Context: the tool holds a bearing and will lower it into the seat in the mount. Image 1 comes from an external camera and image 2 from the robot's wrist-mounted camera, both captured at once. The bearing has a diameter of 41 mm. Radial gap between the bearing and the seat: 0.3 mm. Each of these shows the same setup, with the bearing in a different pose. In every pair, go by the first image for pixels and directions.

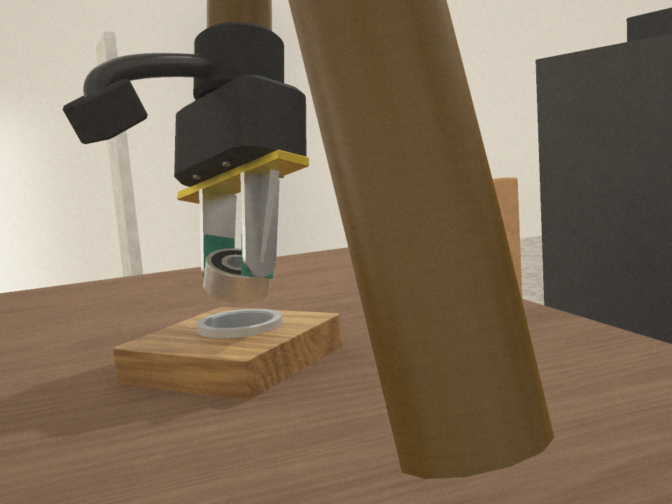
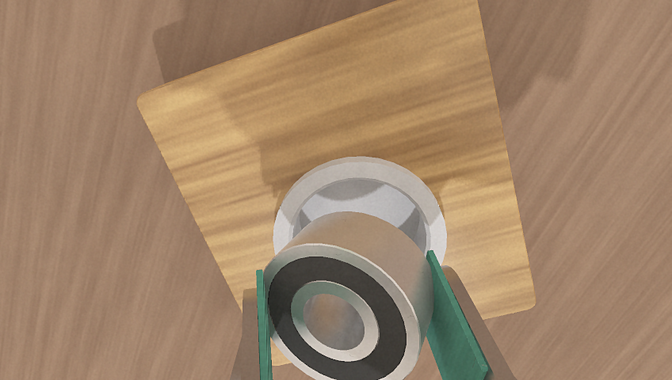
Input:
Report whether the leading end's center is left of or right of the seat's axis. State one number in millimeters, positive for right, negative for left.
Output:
0.0
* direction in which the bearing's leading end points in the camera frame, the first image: [-0.16, 0.90, 0.39]
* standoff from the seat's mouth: 20.1 mm

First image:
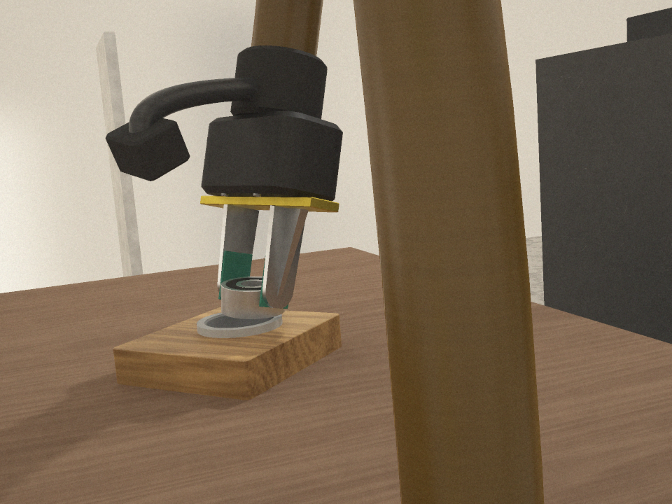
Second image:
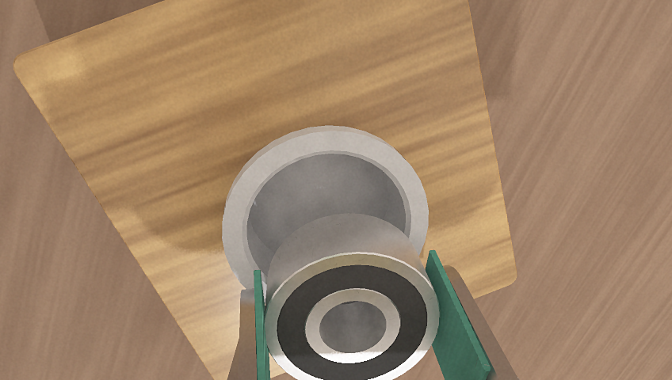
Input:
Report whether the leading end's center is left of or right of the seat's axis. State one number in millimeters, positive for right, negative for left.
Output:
+9.3
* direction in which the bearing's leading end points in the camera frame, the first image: [-0.01, 0.98, 0.19]
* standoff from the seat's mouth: 2.1 mm

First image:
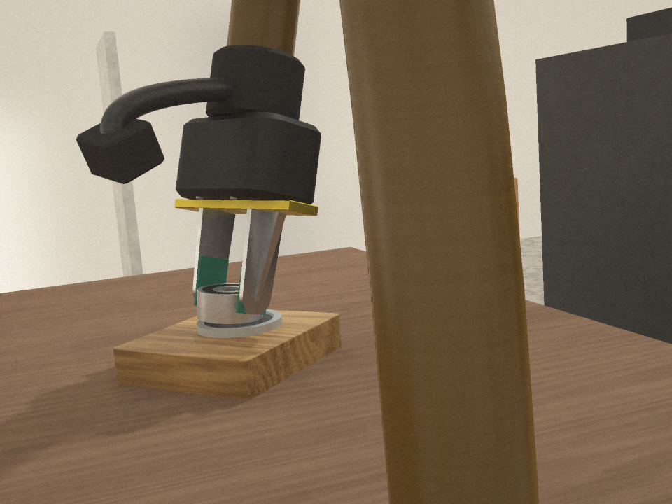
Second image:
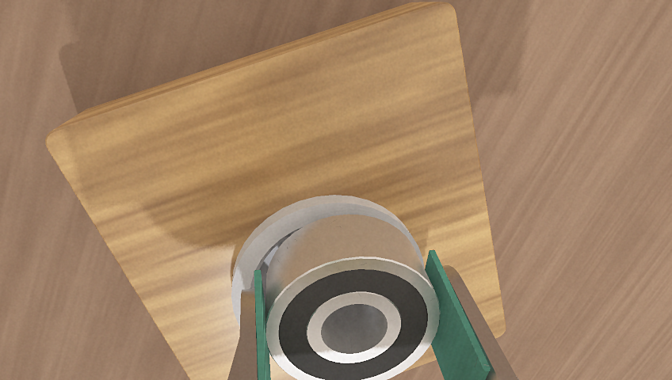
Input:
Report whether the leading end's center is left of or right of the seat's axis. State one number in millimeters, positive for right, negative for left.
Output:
-5.6
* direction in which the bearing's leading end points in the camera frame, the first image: [-0.02, 0.99, 0.13]
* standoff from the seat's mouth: 2.1 mm

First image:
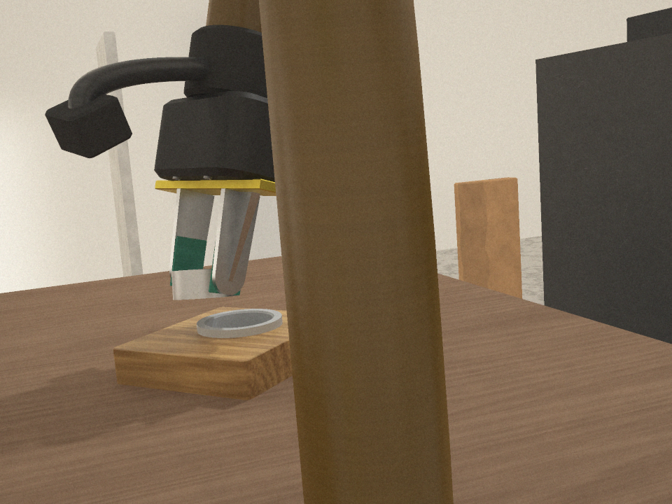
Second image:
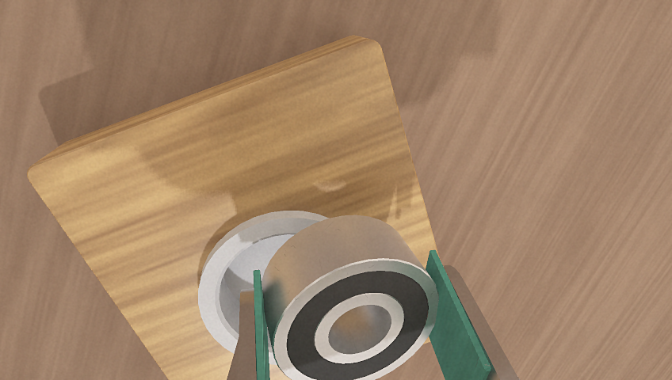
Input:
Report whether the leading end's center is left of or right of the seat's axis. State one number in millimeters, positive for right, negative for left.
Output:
-19.0
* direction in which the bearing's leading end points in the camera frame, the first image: [0.06, 1.00, -0.03]
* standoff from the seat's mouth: 15.3 mm

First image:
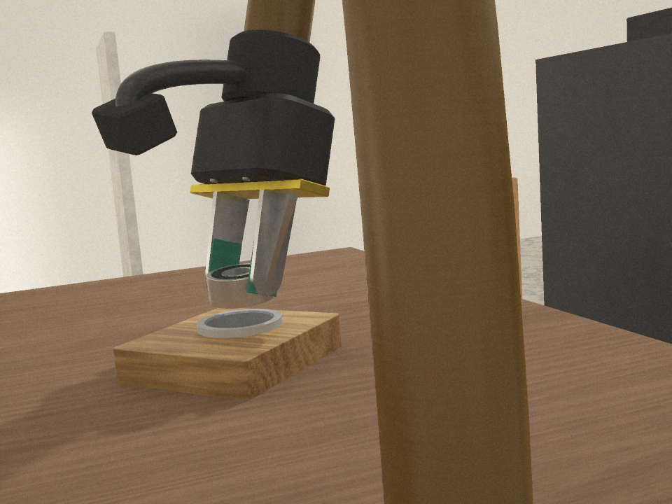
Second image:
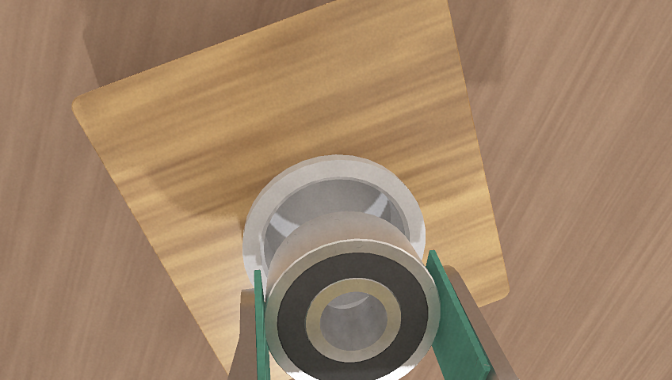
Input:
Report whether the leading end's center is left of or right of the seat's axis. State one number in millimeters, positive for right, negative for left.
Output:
+3.1
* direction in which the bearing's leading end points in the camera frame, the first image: [0.09, 0.97, 0.23]
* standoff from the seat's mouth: 12.3 mm

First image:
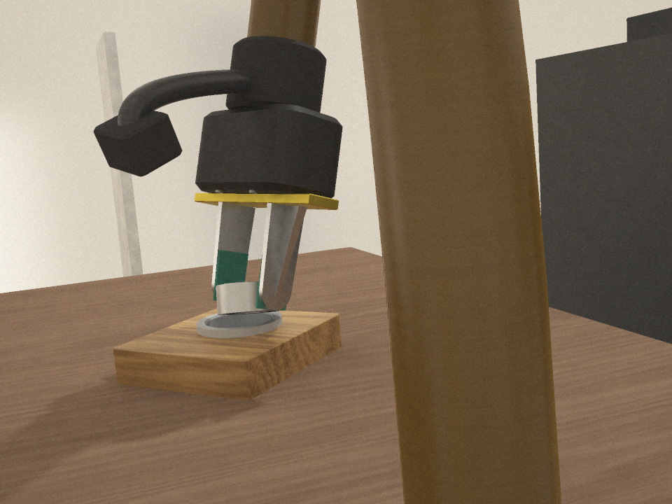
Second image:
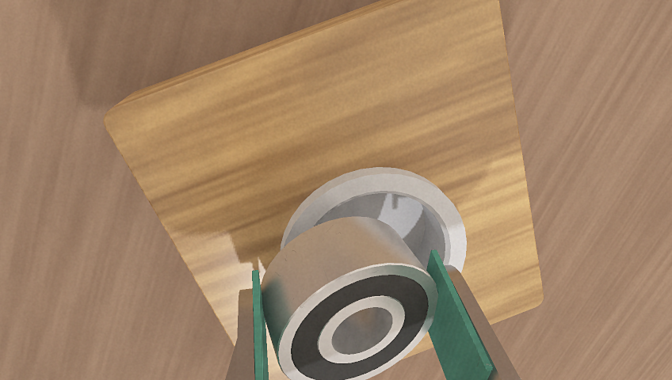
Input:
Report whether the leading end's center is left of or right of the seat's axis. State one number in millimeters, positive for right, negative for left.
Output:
+7.5
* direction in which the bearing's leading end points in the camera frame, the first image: [0.07, 0.99, -0.11]
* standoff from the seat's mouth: 5.5 mm
